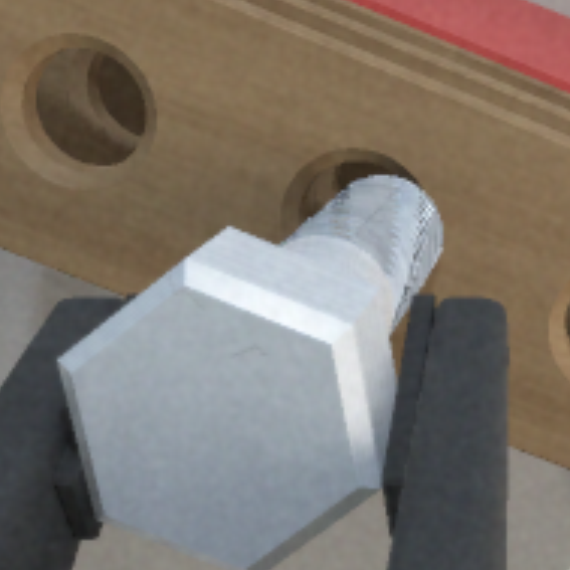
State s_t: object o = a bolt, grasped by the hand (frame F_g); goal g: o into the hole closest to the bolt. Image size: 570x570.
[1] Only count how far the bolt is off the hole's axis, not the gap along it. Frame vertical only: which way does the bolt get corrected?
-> Toward the top
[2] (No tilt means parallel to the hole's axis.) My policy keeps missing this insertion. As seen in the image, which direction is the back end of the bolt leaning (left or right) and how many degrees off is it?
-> Left, 2 degrees
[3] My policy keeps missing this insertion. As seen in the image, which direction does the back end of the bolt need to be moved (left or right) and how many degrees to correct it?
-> Right, 2 degrees
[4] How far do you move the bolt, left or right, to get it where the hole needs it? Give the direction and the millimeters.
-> 4.0 mm left
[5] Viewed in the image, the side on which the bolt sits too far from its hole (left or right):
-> Right
